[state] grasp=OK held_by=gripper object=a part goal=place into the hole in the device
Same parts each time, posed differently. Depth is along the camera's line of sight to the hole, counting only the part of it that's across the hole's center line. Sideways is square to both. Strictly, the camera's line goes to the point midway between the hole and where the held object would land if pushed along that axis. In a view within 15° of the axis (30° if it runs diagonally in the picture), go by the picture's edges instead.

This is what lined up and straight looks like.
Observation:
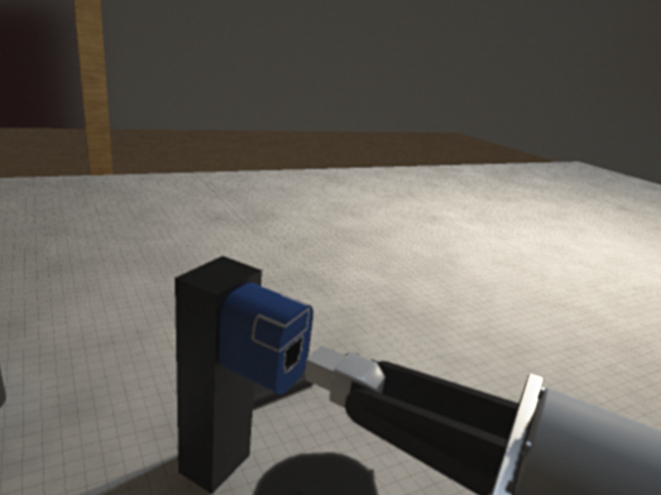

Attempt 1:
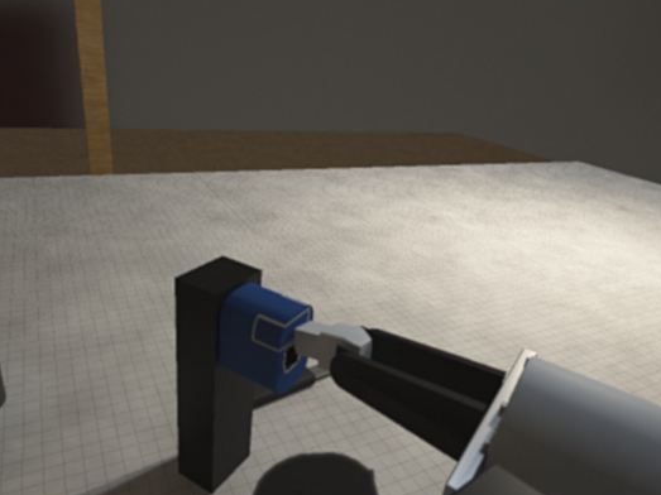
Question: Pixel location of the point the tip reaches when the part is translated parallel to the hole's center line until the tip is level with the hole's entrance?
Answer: (299, 336)

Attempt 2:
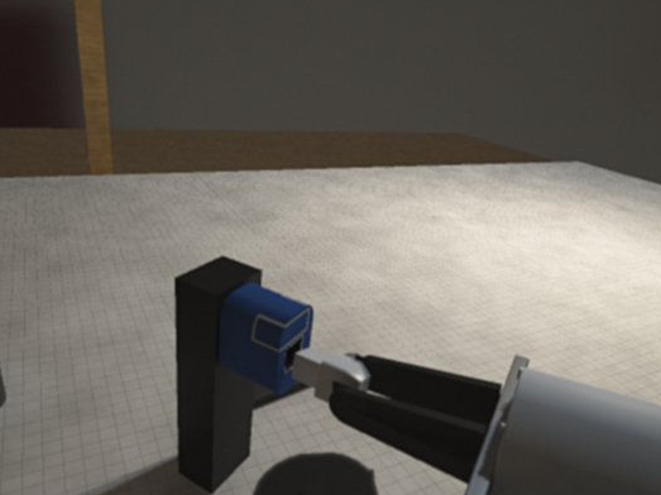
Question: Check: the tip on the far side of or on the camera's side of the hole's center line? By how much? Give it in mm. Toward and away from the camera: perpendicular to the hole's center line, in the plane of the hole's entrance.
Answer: Far side, 1.8 mm
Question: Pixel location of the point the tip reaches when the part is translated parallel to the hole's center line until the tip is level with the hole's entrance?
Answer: (292, 359)

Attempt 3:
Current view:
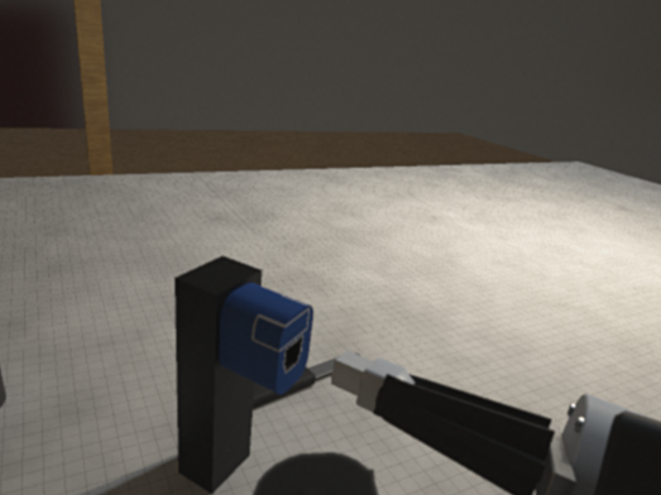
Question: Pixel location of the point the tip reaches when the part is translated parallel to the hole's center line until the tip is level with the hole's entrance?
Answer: (294, 348)

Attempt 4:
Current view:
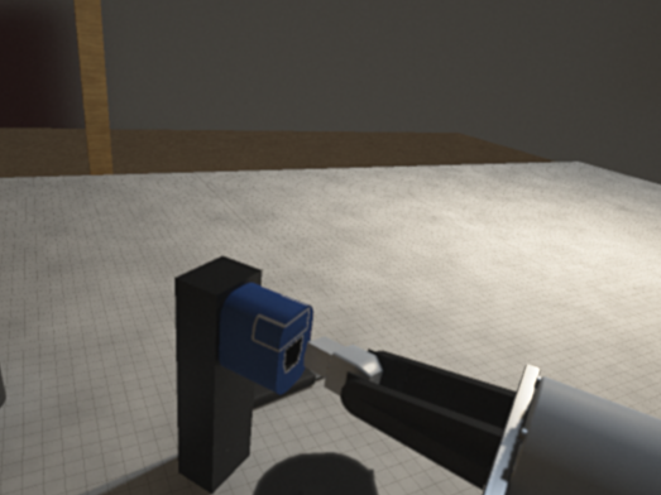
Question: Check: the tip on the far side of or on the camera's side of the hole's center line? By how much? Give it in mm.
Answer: Far side, 0.5 mm
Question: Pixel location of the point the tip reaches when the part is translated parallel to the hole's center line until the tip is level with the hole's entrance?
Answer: (297, 344)

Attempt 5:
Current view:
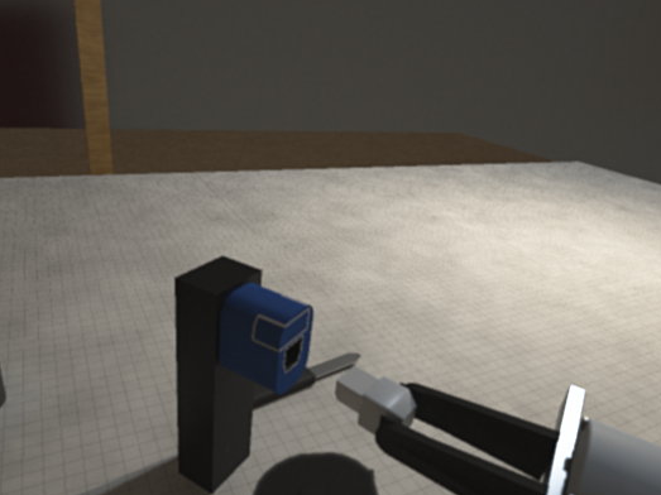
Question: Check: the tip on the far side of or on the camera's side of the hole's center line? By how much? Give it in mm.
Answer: Far side, 3.6 mm
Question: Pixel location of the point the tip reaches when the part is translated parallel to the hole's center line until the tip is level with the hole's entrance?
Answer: (293, 360)

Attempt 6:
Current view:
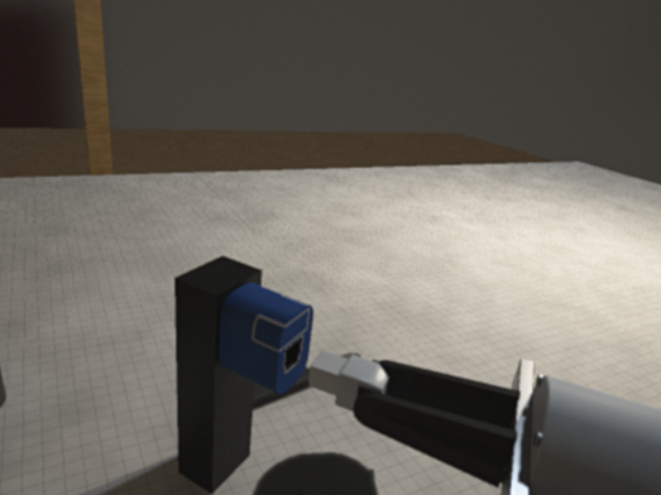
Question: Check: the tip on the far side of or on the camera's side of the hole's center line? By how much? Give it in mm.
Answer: Far side, 1.6 mm
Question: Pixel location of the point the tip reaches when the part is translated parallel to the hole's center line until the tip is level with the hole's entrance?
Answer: (292, 359)

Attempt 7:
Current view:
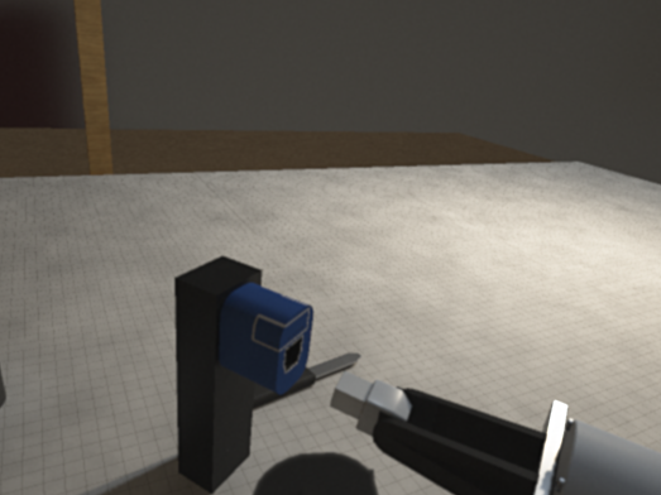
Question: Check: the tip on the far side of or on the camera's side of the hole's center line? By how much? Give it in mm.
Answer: Far side, 4.8 mm
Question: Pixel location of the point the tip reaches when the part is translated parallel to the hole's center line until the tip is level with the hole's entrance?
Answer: (291, 368)
